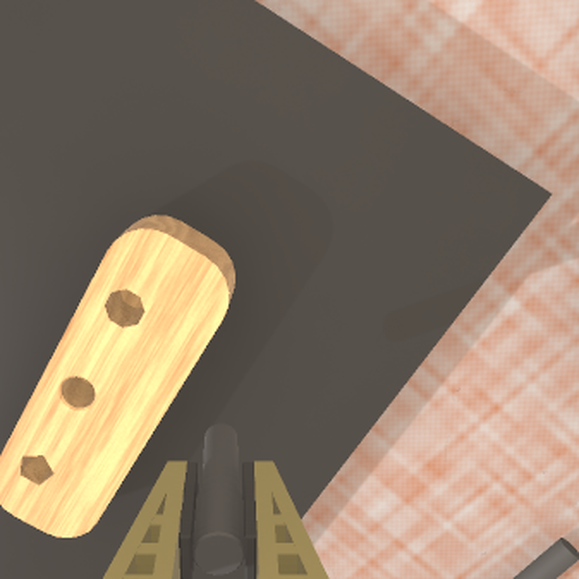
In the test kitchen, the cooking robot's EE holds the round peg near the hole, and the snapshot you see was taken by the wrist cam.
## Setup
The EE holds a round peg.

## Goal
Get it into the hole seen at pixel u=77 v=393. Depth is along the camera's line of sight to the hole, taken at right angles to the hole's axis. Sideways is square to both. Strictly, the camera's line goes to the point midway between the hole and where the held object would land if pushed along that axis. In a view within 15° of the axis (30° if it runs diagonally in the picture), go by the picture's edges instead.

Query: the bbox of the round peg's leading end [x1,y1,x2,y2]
[204, 423, 237, 451]
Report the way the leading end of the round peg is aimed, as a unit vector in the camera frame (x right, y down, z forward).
[0.00, -0.42, 0.91]
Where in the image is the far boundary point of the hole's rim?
(72, 407)
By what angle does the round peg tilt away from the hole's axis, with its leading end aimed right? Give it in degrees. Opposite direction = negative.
-6.0
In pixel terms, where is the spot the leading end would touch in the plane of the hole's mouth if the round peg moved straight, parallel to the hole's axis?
(226, 416)
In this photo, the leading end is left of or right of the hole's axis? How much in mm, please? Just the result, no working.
Right, 40.3 mm
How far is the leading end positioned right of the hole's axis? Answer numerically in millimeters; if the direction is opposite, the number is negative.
+40.3
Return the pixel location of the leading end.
(221, 437)
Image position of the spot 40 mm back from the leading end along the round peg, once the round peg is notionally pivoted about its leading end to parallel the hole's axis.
(200, 525)
